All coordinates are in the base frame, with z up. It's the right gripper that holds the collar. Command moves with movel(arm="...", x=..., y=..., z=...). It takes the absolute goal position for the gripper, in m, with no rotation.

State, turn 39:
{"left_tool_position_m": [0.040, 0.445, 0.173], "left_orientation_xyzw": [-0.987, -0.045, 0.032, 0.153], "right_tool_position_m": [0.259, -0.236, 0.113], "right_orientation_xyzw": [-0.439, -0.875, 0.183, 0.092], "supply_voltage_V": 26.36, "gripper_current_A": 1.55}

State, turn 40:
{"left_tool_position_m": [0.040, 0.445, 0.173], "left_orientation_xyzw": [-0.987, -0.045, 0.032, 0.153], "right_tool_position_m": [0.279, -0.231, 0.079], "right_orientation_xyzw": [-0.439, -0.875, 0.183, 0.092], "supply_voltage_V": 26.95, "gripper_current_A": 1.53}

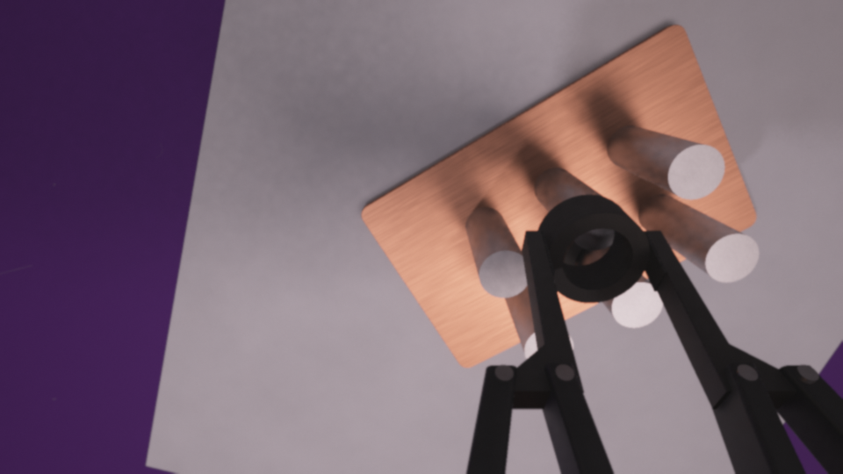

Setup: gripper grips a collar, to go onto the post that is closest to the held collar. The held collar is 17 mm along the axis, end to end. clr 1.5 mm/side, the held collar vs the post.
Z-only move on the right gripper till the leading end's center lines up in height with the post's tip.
movel(arm="right", x=0.279, y=-0.231, z=0.073)
